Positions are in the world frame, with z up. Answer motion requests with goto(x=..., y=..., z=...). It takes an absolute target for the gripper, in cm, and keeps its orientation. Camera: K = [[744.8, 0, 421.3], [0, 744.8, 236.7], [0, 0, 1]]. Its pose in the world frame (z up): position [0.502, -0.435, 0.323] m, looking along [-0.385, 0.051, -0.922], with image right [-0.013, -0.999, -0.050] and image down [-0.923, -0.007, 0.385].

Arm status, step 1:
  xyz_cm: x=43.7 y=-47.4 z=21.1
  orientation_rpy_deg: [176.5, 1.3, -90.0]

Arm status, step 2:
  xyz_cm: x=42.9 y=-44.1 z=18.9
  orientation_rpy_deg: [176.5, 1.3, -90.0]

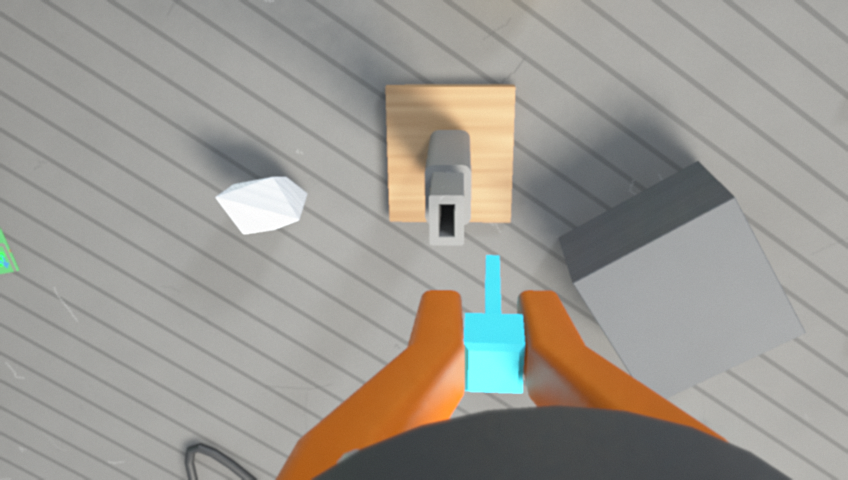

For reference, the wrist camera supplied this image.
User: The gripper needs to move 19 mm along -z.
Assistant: goto(x=42.9, y=-44.1, z=17.0)

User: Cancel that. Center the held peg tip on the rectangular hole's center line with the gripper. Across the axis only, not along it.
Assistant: goto(x=43.2, y=-43.0, z=18.9)

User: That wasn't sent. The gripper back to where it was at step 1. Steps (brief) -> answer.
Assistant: Now at x=42.9 y=-44.1 z=18.9
Move by x=0.8 y=-3.3 z=2.2
x: 42.9 + 0.8 = 43.7
y: -44.1 - 3.3 = -47.4
z: 18.9 + 2.2 = 21.1
=> goto(x=43.7, y=-47.4, z=21.1)
